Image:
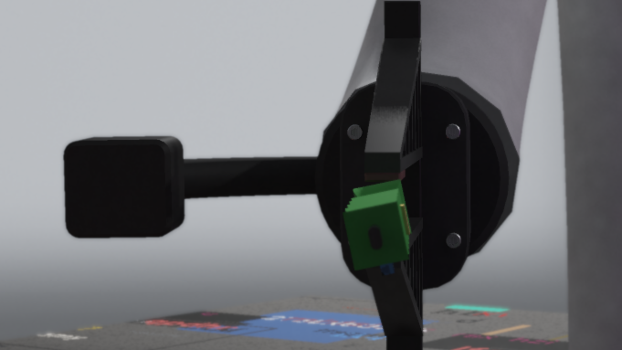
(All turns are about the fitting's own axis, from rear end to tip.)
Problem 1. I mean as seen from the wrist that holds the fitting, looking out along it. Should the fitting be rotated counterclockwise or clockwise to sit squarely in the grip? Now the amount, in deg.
counterclockwise, 11°
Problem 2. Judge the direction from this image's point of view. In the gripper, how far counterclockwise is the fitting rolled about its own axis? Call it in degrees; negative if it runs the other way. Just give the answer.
11
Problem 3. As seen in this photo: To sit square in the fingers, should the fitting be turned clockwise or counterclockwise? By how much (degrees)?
clockwise, 11°
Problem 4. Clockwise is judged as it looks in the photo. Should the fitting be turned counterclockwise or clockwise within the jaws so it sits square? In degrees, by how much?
clockwise, 11°
